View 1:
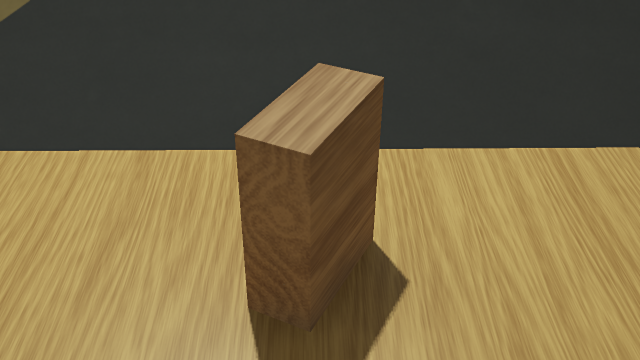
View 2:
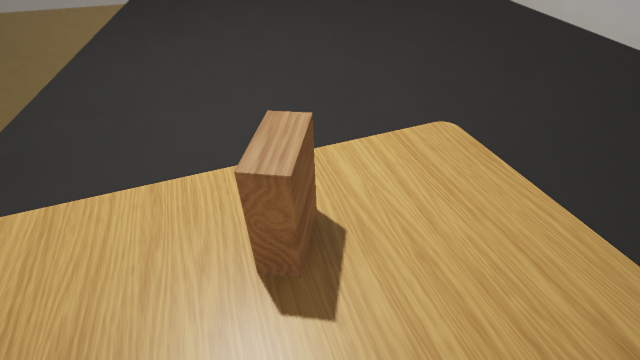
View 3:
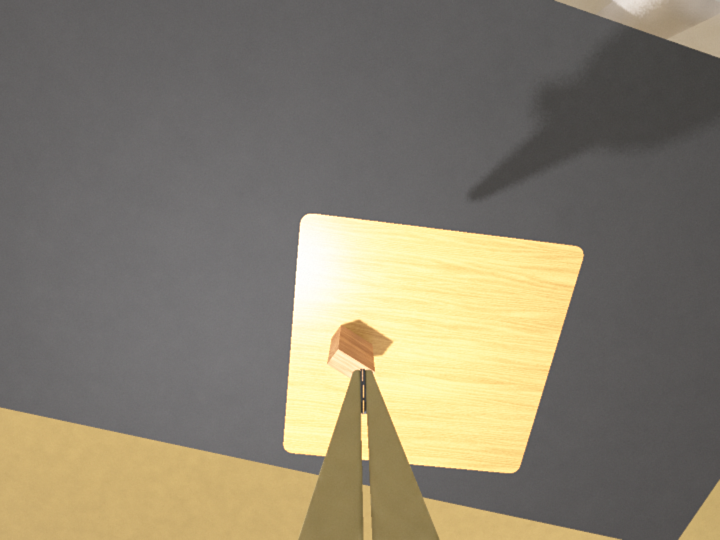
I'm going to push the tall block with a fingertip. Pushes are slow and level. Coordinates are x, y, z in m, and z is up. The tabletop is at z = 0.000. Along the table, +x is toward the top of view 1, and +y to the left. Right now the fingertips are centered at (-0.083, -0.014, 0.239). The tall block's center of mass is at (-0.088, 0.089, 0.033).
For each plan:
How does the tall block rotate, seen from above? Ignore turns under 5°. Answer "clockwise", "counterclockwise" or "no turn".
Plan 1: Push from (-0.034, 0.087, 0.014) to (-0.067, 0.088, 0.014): no turn
